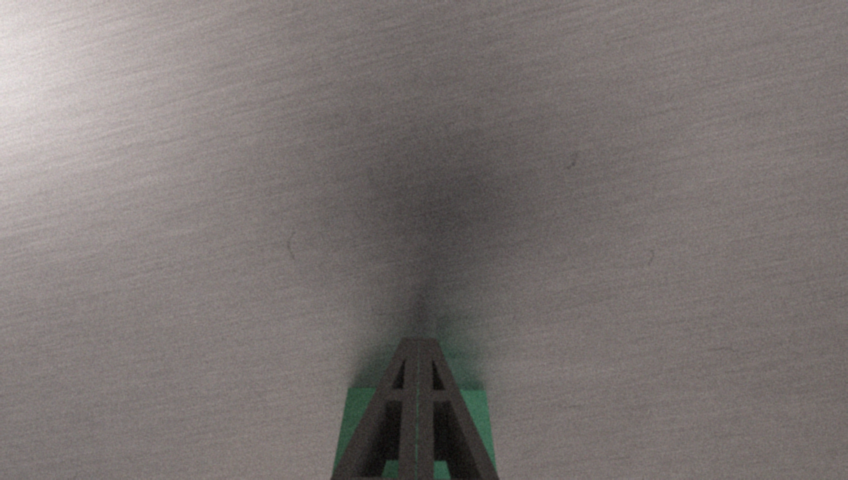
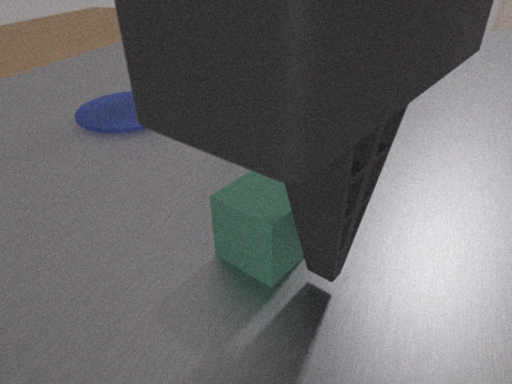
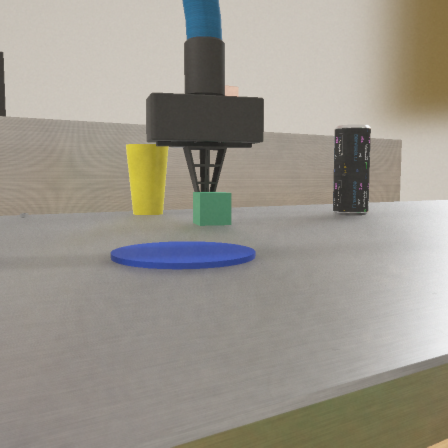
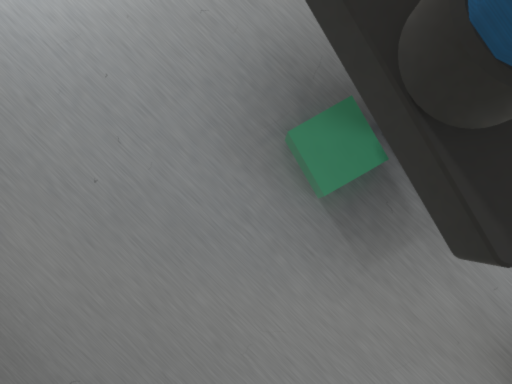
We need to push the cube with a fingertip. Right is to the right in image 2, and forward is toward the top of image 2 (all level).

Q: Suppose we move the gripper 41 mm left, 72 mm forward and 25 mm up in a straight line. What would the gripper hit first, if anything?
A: The cube
